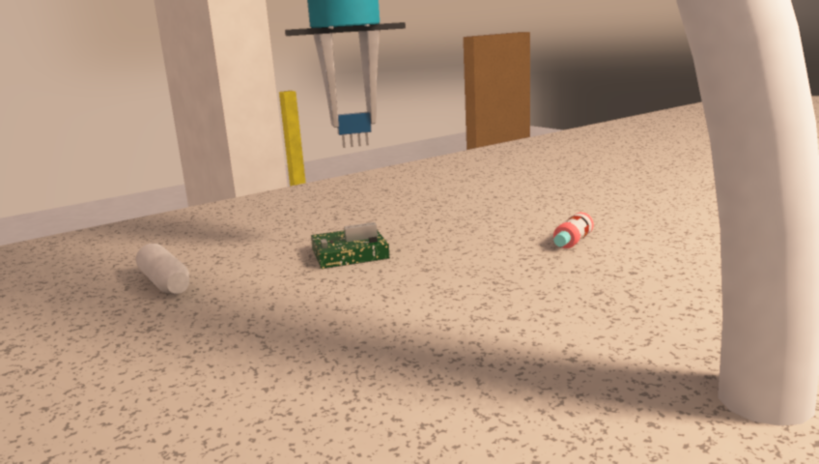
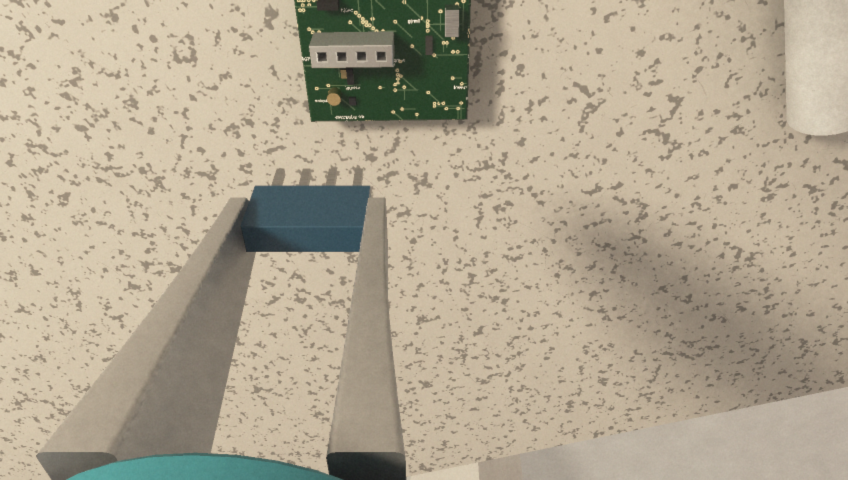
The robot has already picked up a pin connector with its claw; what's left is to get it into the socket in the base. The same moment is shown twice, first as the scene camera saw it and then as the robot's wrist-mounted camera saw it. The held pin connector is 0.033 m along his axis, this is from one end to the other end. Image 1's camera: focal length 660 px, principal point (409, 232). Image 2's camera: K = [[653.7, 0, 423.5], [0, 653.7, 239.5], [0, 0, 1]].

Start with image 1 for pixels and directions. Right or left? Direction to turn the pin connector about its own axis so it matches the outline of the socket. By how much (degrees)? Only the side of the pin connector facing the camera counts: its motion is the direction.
right, 1°
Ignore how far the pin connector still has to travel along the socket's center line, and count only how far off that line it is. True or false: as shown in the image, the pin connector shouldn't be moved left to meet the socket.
False
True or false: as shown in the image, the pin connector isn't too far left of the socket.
True
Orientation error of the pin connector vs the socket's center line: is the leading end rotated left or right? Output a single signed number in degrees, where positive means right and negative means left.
0
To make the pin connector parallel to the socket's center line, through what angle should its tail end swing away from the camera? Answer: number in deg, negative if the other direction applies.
0
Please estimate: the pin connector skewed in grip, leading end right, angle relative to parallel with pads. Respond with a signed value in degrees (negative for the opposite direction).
0
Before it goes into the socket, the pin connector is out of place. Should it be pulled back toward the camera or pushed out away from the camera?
Pulled back
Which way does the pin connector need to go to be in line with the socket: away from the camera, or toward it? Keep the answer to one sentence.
It needs to go toward the camera.
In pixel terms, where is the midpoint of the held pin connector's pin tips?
(355, 146)
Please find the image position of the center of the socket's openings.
(360, 225)
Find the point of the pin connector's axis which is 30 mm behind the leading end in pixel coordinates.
(353, 116)
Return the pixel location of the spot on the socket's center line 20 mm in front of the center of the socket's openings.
(358, 206)
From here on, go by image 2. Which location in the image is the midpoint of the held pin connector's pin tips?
(320, 171)
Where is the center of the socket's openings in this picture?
(351, 57)
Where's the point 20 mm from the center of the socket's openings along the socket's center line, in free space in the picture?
(347, 78)
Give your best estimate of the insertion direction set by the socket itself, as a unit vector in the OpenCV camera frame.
[0.00, -0.63, 0.78]
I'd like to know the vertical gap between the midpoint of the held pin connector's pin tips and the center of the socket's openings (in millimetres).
82.9 mm
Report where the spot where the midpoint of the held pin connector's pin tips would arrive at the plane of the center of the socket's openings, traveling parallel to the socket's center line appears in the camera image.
(345, 60)
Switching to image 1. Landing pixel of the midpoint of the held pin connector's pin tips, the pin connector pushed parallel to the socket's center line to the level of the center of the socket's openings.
(362, 224)
